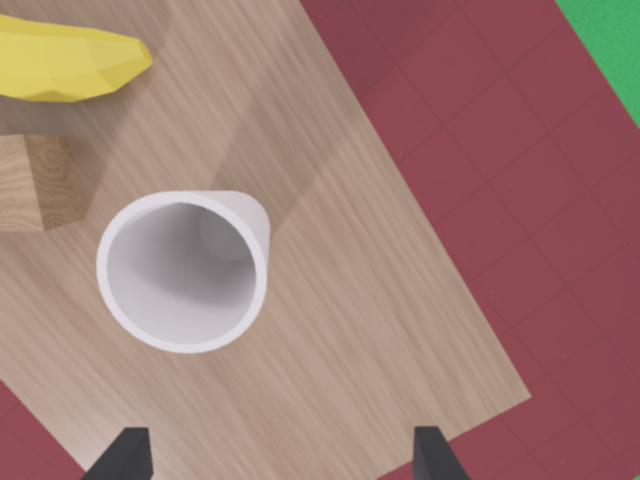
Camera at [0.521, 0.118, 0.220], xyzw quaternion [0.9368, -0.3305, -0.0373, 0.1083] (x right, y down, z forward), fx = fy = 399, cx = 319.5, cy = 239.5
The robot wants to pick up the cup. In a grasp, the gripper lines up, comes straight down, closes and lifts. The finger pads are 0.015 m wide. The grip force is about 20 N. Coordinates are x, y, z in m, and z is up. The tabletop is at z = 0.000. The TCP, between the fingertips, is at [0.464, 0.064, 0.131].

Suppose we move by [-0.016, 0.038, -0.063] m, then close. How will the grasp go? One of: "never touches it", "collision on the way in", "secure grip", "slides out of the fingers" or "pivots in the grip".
secure grip

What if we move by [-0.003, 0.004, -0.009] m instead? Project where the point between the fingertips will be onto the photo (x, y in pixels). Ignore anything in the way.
[268, 424]

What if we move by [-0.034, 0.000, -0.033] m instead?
[217, 432]
